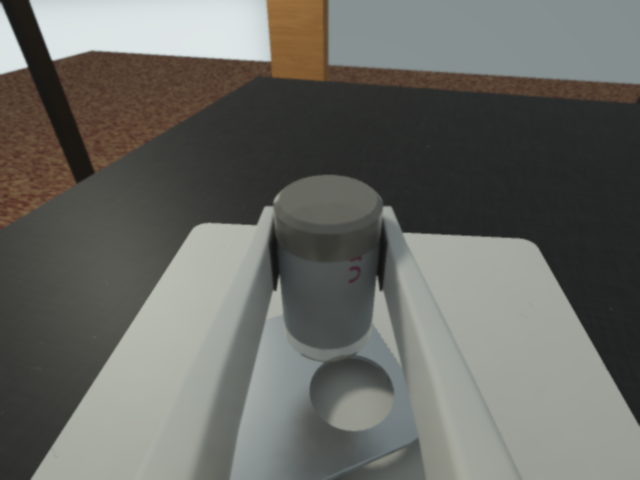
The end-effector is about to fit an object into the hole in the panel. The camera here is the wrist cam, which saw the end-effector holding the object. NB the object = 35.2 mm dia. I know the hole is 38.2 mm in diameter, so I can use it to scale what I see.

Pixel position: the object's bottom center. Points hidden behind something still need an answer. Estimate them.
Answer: (327, 329)
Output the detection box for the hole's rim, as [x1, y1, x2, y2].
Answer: [309, 354, 393, 430]
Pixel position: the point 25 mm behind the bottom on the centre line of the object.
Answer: (328, 284)
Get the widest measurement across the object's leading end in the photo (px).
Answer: 76 px
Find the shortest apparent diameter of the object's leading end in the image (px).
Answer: 59 px
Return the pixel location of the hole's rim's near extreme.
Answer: (351, 430)
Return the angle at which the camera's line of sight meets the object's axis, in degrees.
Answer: 41 degrees
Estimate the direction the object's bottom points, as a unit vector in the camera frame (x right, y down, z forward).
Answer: [0.00, 0.81, 0.59]
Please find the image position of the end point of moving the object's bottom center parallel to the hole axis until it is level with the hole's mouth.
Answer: (327, 379)
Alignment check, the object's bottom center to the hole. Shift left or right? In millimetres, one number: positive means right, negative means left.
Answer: 10.9
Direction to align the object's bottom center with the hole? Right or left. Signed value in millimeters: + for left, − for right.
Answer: -10.9
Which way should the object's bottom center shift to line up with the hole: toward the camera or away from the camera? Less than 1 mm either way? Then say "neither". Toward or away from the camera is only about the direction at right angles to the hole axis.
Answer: toward
